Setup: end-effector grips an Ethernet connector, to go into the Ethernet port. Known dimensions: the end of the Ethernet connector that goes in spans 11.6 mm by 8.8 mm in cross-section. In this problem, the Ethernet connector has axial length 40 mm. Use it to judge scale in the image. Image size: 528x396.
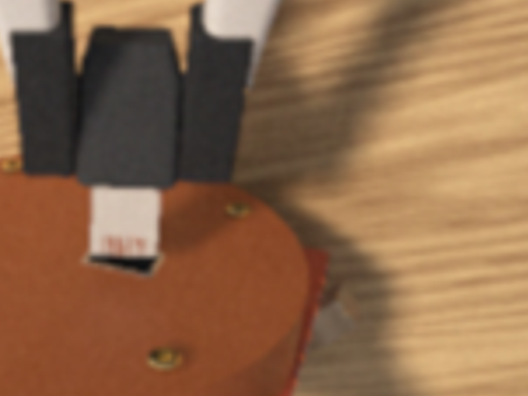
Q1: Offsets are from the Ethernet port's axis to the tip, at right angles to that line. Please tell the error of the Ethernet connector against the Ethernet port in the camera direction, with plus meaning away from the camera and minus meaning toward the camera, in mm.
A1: -2.9 mm

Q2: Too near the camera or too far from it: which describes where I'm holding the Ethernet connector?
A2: Too near the camera.

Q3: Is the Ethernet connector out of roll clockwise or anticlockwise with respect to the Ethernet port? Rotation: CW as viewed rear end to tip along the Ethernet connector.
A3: Anticlockwise
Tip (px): (123, 246)
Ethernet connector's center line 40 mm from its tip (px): (131, 35)
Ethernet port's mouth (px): (123, 258)
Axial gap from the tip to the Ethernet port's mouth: 4.3 mm
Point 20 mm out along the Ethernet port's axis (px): (128, 162)
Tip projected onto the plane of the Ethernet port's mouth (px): (122, 266)
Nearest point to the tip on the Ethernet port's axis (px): (124, 238)
